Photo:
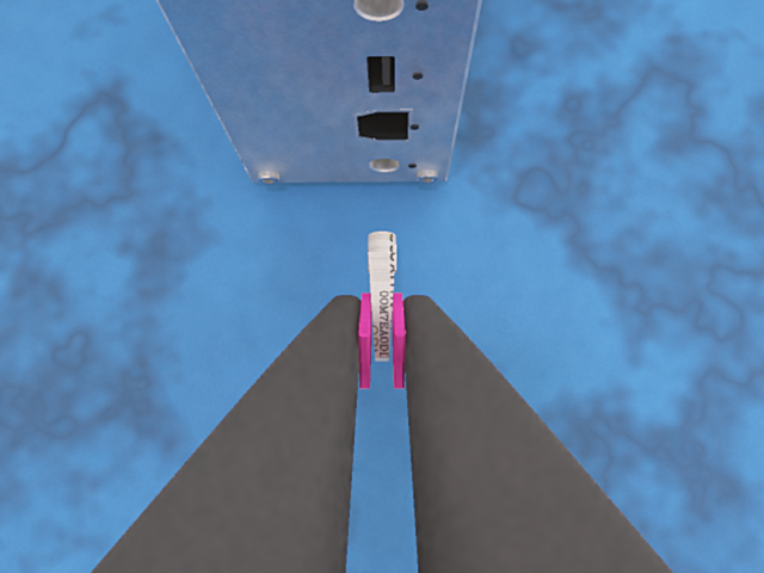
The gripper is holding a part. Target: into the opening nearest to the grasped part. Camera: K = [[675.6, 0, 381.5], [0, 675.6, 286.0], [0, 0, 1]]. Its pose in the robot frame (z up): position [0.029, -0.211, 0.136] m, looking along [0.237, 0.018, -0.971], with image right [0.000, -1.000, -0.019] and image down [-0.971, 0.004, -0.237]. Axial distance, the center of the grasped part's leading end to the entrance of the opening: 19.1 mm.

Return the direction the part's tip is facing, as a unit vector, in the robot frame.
[1.00, 0.00, 0.00]

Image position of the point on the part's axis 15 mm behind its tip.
[381, 298]

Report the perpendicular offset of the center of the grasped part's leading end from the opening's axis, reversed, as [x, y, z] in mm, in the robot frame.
[0.0, -0.6, -3.3]

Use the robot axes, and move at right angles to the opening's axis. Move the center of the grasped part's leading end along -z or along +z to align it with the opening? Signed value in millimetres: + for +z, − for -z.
-3.3

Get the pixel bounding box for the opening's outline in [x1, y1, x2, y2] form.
[370, 159, 399, 171]

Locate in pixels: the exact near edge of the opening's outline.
[384, 159]

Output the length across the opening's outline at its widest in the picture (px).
29

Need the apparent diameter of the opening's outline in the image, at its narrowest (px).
12

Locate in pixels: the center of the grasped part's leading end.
[381, 235]

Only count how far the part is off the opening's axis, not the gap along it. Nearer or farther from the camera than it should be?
nearer

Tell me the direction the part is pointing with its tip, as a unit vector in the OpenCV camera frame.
[0.00, -0.97, 0.24]

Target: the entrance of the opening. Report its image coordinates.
[384, 165]

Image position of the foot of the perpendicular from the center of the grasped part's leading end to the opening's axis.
[384, 240]

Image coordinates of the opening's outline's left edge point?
[370, 165]

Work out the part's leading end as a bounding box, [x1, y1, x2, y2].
[368, 231, 395, 240]

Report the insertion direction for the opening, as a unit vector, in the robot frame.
[1.00, 0.00, 0.00]

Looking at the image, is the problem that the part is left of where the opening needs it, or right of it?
It's left of it.

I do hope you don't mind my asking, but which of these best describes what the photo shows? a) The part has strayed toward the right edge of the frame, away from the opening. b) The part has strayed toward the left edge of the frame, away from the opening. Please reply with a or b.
b

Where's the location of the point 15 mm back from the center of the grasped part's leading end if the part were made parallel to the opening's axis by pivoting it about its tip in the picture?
[381, 298]

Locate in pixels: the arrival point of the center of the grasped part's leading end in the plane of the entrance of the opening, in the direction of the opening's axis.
[381, 159]

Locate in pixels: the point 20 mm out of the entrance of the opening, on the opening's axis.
[384, 243]

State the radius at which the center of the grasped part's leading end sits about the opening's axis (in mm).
3.4
